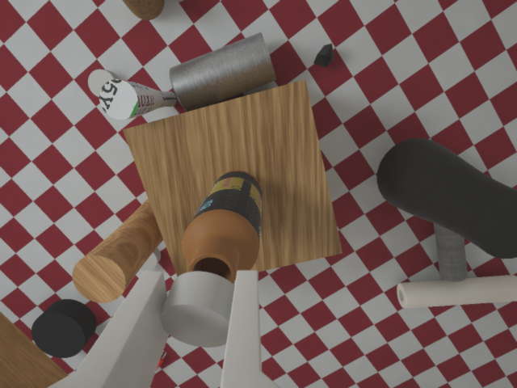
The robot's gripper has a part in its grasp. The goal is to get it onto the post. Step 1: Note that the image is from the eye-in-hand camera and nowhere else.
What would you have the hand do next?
Tilt the part's tail end 22° toward the camera, pivoting on its leading end. Then slide it straight on.
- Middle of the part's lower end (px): (206, 293)
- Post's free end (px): (211, 275)
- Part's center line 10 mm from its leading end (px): (198, 319)
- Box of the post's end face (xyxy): [187, 253, 235, 295]
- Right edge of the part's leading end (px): (239, 302)
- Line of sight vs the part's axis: 56°
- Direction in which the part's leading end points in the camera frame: [0.13, -0.60, 0.79]
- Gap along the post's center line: 13.0 mm
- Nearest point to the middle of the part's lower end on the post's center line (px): (205, 294)
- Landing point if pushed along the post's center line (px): (212, 274)
